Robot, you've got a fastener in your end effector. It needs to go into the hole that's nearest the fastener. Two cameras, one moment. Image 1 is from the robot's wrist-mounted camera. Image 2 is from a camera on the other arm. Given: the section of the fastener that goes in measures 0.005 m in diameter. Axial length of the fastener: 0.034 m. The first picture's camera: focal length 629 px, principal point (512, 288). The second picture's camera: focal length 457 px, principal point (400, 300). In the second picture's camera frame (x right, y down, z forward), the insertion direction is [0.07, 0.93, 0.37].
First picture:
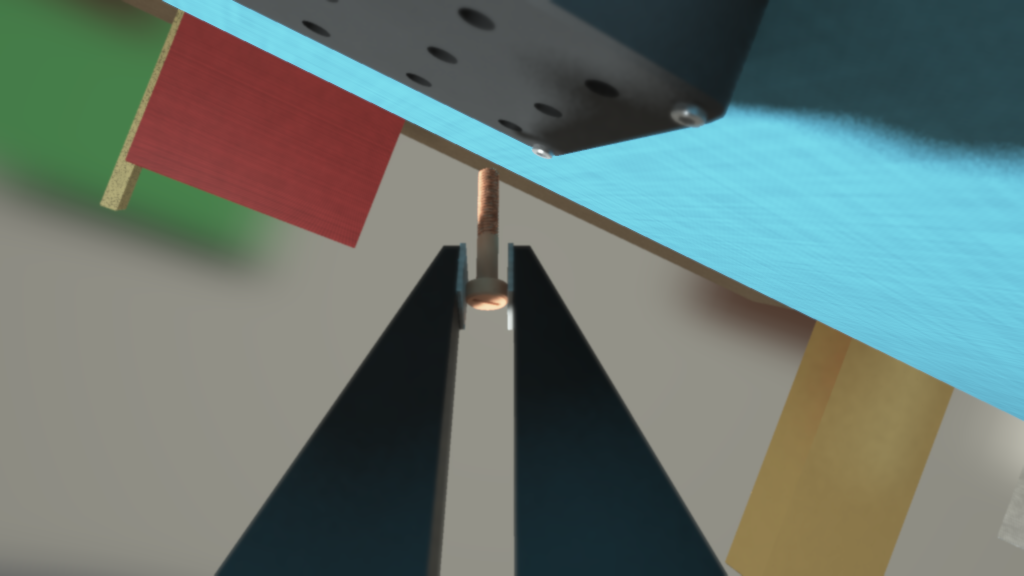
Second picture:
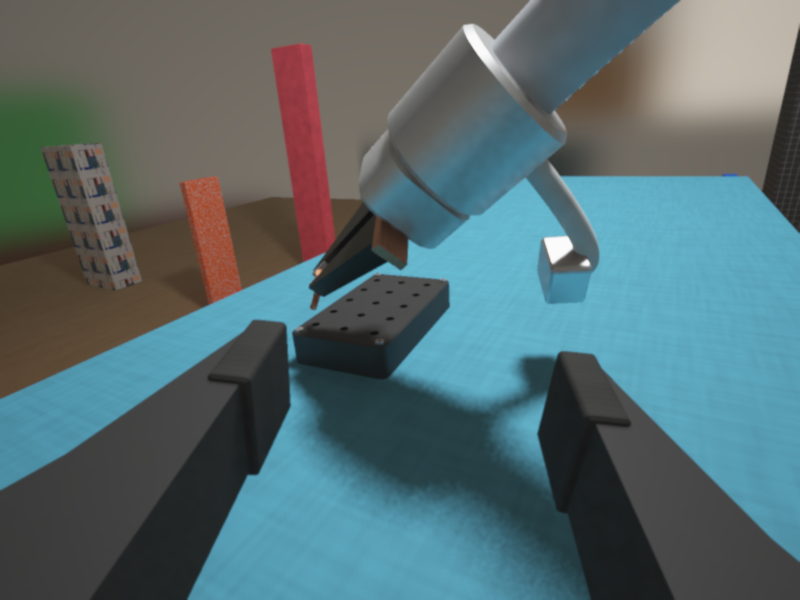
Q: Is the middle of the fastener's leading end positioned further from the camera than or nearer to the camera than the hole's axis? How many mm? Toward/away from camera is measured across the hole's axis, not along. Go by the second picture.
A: 1 mm further
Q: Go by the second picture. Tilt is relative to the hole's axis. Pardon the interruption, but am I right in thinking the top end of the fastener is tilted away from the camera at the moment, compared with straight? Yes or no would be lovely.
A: No
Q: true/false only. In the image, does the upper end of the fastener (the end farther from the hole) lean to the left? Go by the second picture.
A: false
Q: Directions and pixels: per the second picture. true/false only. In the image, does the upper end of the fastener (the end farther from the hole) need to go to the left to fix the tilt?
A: true
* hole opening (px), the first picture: (510, 125)
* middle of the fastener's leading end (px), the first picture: (489, 173)
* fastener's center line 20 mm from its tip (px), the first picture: (487, 246)
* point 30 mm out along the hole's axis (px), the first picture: (465, 241)
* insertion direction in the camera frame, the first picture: [0.36, -0.93, 0.02]
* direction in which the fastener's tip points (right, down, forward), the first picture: [0.00, -0.91, 0.41]
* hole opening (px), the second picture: (315, 324)
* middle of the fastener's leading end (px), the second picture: (313, 307)
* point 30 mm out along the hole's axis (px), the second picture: (309, 285)
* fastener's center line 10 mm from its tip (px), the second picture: (316, 298)
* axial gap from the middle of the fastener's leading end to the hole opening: 13 mm
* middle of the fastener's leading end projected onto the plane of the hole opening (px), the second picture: (315, 324)
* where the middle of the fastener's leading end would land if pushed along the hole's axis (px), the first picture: (508, 124)
